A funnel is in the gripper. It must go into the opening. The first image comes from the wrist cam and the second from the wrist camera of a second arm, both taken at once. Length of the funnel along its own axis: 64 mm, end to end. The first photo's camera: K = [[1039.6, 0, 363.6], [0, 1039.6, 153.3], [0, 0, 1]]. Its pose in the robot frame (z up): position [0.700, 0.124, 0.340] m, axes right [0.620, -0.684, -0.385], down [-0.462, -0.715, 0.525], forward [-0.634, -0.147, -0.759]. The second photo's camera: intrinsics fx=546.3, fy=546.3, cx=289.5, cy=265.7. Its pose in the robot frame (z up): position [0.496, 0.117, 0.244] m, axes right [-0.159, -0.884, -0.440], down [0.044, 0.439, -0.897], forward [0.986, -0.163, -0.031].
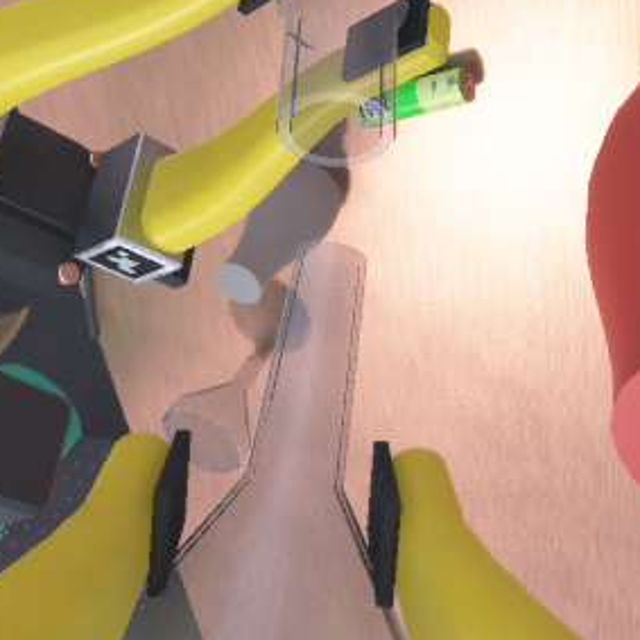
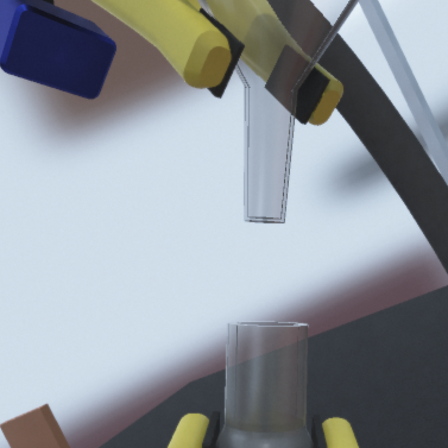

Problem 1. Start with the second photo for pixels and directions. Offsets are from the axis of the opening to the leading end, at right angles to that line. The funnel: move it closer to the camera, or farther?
Closer

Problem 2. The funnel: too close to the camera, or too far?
Too far

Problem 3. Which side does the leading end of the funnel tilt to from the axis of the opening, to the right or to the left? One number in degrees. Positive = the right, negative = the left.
-2

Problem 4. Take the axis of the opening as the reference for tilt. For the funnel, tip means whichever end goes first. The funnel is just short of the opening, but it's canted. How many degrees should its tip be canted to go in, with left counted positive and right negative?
-2°

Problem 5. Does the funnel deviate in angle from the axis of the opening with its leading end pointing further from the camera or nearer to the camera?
Further

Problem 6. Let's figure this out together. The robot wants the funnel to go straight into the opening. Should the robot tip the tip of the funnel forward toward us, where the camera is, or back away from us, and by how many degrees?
Forward toward us, 11 degrees.
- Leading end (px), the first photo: [332, 255]
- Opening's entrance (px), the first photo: [335, 130]
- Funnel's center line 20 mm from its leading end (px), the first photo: [305, 416]
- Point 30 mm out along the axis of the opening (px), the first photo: [326, 326]
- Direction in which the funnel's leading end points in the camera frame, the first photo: [0.14, -0.87, 0.47]
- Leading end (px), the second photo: [264, 221]
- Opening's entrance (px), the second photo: [267, 323]
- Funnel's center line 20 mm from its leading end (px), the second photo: [269, 125]
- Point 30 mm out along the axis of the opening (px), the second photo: [271, 179]
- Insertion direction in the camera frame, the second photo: [-0.02, 1.00, -0.05]
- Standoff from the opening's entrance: 21 mm
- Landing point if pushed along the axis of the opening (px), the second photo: [261, 323]
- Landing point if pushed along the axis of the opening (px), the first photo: [338, 120]

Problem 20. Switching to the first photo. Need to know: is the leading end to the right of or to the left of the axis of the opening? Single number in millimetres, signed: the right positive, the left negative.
0
